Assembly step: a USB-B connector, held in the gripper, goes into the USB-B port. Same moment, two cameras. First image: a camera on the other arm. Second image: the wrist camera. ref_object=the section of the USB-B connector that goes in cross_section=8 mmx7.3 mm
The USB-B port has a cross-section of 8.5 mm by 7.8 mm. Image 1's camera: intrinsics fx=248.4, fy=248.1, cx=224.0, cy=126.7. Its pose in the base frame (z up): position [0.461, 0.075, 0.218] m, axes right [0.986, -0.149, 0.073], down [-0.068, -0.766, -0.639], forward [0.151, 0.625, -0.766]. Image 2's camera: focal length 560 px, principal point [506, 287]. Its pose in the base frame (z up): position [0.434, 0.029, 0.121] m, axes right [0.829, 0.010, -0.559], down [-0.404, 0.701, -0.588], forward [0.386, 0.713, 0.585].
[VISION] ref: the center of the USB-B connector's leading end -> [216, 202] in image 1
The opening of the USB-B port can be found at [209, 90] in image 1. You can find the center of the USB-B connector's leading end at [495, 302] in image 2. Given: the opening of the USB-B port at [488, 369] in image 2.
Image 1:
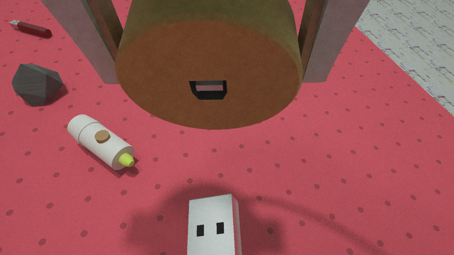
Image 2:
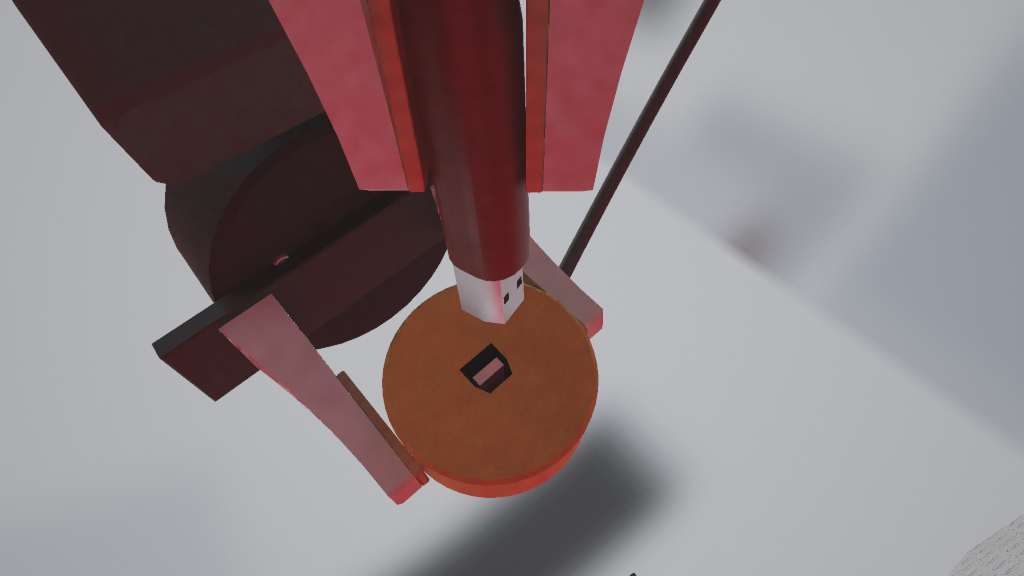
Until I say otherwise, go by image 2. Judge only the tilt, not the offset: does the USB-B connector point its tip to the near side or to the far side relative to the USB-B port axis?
Near side
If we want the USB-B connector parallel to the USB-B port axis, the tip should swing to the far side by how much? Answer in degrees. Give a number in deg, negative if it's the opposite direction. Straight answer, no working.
9.5
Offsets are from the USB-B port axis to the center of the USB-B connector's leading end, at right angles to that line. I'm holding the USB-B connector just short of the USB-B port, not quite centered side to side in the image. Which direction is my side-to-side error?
Rightward.
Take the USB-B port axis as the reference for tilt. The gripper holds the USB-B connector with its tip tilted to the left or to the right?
The tip is tilted to the right.
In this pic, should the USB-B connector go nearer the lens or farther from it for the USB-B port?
Nearer
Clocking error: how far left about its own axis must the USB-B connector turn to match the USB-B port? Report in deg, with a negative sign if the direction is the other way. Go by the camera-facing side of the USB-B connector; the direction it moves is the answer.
14.3
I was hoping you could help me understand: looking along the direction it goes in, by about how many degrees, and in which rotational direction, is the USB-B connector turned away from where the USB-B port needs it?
14.3° counterclockwise
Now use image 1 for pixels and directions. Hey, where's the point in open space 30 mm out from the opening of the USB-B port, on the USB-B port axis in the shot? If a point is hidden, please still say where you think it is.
[201, 226]
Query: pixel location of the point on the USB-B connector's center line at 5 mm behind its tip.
[217, 229]
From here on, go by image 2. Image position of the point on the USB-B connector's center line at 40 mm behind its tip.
[467, 72]
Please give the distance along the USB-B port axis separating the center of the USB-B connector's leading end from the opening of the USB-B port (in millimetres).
25.7 mm
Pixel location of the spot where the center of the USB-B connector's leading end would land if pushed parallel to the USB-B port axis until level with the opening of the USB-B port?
[498, 361]
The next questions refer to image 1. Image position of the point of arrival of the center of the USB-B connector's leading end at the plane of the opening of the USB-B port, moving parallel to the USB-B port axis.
[220, 90]
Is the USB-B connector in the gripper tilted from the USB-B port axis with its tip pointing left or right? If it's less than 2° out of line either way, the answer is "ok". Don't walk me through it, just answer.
Left
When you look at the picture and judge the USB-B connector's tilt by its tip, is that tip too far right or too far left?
The tip is too far left.
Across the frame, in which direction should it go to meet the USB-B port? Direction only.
left
